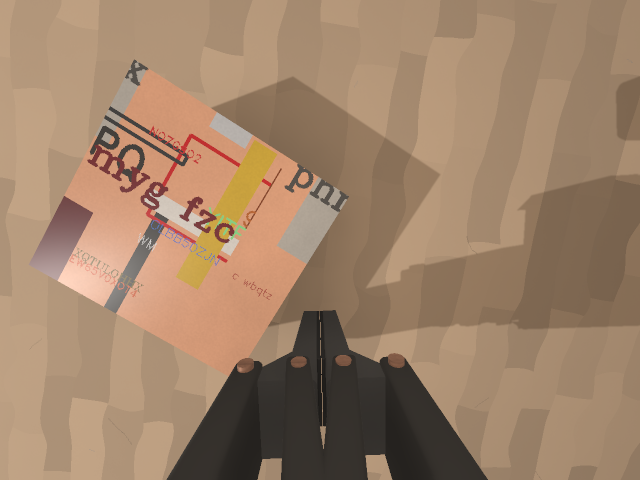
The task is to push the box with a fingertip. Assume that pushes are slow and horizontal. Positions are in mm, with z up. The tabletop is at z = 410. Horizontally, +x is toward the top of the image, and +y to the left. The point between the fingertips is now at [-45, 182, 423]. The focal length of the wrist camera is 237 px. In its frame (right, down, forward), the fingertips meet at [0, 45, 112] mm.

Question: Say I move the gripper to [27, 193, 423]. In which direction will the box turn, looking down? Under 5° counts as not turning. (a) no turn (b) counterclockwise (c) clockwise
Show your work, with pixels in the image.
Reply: The push goes from [320, 334] to [296, 179].
In the image, it goes mostly up.
The center of mass is at [213, 227]. Projected to the push's height, it's at [219, 227].
The push's line passes right of the center of mass.
Pushing up, right of the center of mass, turns it counterclockwise.
Answer: b

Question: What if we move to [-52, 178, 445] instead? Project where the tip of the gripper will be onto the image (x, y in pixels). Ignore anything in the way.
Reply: [332, 382]
